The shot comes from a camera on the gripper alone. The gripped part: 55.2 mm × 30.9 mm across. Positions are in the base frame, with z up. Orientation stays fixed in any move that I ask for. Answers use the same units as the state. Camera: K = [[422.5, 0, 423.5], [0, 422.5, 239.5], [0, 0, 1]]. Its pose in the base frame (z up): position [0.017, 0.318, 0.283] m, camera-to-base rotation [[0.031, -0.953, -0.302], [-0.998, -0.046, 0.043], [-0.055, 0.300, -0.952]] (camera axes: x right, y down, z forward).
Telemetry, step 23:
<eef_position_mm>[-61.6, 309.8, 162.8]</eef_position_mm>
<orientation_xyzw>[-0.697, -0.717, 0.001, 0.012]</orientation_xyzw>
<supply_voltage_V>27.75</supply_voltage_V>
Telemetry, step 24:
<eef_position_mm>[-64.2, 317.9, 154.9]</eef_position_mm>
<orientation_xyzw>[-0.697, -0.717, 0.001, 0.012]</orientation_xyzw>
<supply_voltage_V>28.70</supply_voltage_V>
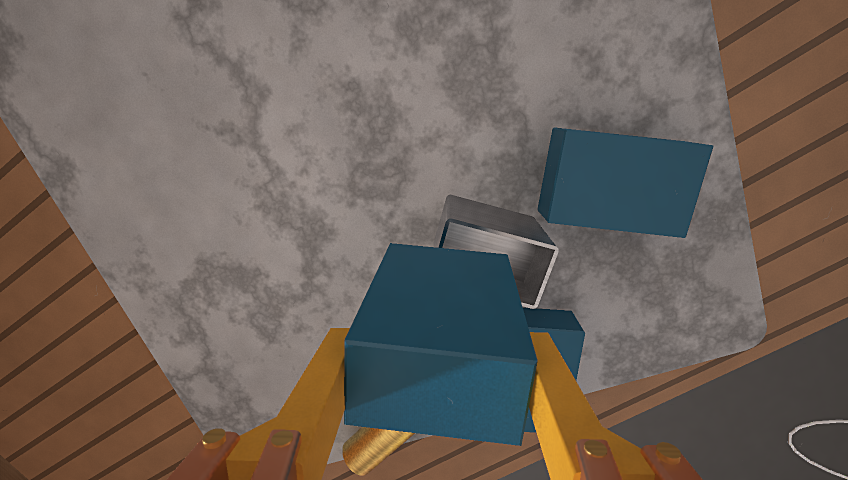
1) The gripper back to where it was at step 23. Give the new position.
[-61.6, 309.8, 162.8]
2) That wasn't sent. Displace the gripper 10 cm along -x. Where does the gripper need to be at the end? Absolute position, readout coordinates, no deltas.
[-164.2, 317.9, 154.9]
